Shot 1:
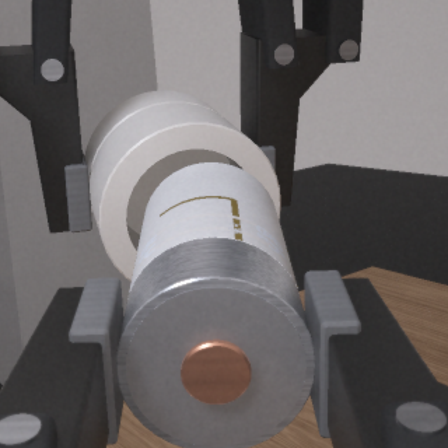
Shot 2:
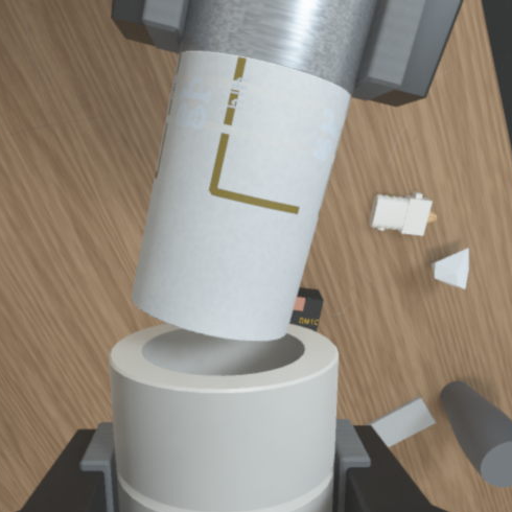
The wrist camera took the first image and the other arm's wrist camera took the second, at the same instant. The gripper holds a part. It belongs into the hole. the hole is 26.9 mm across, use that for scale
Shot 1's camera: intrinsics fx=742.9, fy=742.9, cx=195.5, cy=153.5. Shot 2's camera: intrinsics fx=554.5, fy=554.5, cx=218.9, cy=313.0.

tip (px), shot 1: (210, 225)
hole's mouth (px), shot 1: (192, 213)
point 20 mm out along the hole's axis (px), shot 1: (219, 253)
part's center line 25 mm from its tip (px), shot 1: (212, 283)
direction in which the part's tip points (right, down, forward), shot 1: [0.01, -0.28, 0.96]
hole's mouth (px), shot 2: (223, 346)
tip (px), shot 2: (209, 313)
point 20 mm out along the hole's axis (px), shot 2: (221, 224)
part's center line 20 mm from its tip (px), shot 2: (237, 192)
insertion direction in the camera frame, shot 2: [0.02, 0.97, 0.25]
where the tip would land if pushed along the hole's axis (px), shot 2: (209, 345)
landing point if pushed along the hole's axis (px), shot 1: (203, 215)
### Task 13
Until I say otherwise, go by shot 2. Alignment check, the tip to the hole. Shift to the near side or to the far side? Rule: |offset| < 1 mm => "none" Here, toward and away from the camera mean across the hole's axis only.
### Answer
none
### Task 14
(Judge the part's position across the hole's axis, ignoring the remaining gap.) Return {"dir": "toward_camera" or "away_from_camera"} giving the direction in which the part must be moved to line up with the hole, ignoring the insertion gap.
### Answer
{"dir": "toward_camera"}
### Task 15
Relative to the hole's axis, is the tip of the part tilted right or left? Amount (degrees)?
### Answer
14° left
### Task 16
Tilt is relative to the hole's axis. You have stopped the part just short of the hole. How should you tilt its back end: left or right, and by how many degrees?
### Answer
Left, 14°
